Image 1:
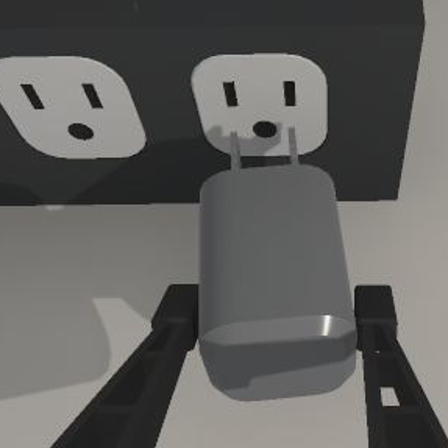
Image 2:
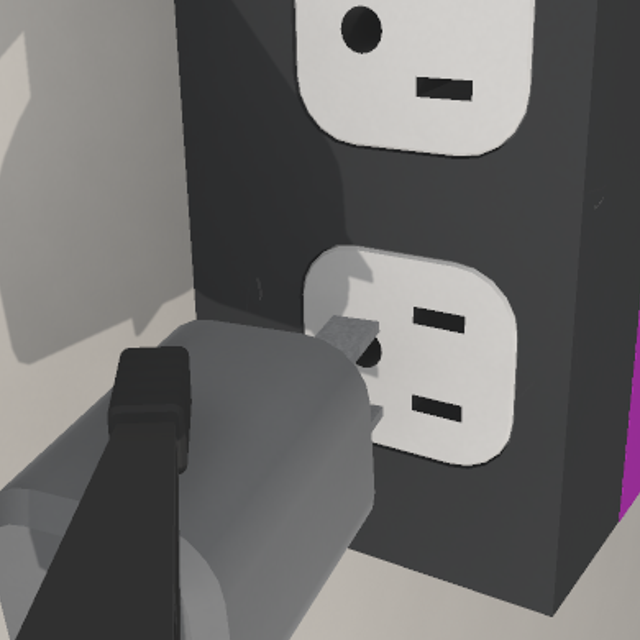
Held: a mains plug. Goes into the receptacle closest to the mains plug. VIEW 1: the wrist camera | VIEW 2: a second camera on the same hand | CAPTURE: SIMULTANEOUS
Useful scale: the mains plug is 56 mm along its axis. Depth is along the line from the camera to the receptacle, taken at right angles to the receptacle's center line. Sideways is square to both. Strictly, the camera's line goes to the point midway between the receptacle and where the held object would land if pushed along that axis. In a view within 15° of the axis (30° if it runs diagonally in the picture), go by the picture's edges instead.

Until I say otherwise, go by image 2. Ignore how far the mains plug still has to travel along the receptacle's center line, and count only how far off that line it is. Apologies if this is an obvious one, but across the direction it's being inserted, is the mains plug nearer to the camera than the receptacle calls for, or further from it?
further

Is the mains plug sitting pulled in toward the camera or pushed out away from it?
Pushed out away from the camera, 6 mm.

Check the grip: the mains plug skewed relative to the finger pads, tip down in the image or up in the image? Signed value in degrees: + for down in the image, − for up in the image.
-6

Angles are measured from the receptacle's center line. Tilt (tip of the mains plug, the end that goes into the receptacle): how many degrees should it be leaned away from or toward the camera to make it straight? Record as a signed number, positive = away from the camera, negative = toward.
-2°

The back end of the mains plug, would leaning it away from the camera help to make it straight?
Yes

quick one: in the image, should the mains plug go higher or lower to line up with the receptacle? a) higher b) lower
b

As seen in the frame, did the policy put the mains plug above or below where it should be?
Above

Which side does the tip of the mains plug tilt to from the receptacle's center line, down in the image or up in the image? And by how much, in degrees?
Up, 9°

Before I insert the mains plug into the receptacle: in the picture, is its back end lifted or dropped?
Dropped
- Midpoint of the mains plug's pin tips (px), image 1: (265, 156)
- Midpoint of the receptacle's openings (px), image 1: (262, 111)
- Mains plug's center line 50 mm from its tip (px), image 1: (279, 342)
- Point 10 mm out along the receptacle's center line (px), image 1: (261, 146)
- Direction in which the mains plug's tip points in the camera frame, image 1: [-0.11, -0.83, 0.55]
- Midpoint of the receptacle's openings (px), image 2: (402, 357)
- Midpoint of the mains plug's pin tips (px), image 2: (323, 359)
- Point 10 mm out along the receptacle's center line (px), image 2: (365, 386)
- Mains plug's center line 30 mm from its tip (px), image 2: (219, 483)
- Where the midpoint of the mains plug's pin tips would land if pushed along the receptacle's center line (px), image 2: (344, 344)
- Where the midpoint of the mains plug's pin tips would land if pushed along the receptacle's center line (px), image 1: (266, 138)
